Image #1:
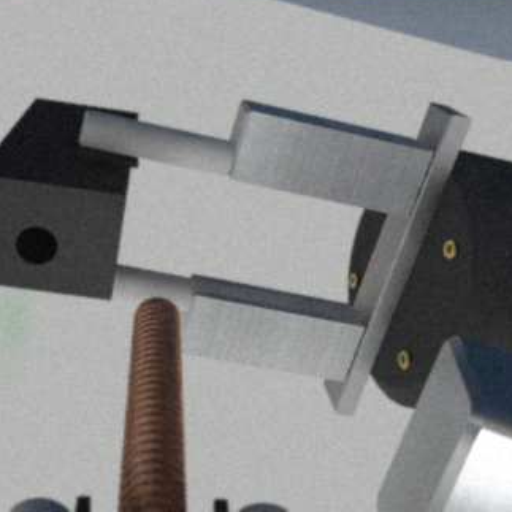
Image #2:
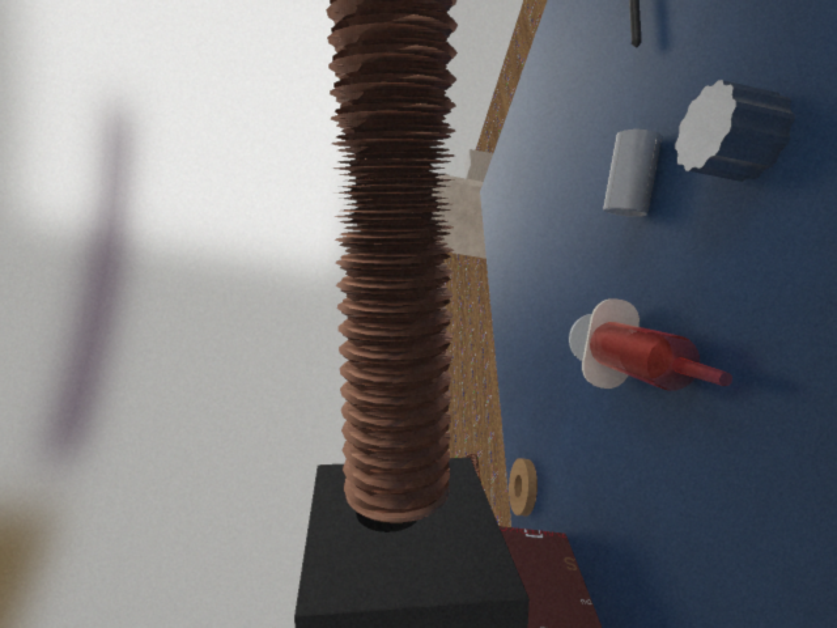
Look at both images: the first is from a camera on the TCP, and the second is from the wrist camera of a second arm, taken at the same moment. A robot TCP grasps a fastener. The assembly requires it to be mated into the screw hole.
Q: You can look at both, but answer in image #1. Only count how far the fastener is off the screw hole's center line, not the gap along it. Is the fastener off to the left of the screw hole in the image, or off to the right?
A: It's off to the right.
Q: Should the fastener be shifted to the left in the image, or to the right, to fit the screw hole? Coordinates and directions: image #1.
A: It should be shifted to the left.
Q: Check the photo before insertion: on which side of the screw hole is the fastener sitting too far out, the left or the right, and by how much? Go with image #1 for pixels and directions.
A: The right, 29.8 mm
